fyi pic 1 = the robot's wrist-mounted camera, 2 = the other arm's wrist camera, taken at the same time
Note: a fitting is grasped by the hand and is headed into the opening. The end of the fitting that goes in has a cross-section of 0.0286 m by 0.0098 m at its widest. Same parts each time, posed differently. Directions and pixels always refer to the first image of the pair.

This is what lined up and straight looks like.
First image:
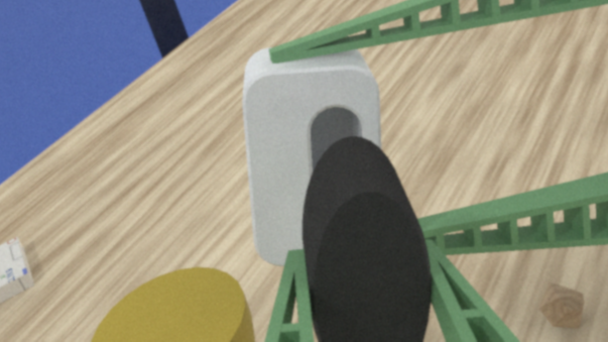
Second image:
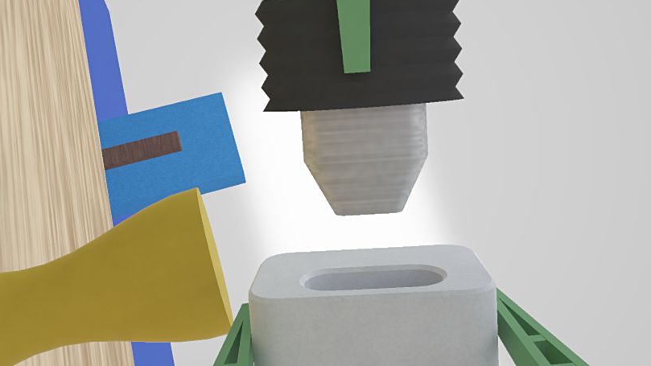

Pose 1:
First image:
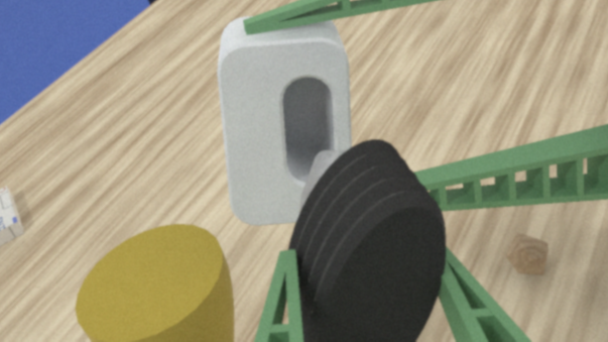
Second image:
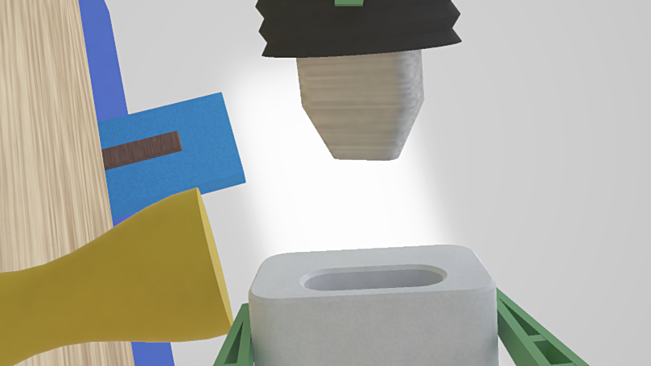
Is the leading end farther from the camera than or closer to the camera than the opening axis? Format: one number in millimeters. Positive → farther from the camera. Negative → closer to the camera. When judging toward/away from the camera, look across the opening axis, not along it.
0.0

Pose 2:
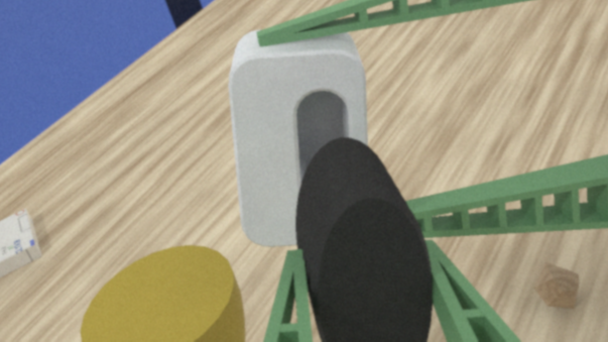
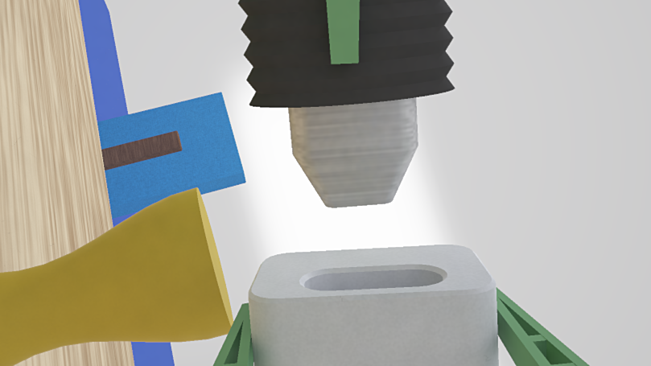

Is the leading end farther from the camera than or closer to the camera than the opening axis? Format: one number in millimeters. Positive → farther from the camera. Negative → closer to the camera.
2.2

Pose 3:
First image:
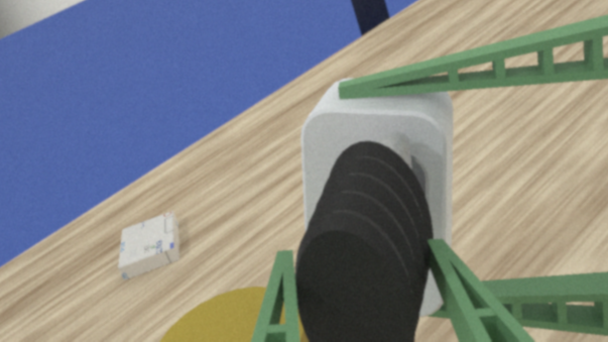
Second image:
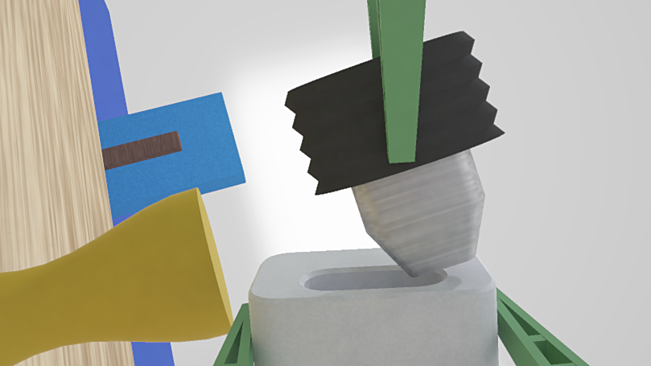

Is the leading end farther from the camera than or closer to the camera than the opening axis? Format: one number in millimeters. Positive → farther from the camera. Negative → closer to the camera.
-15.8
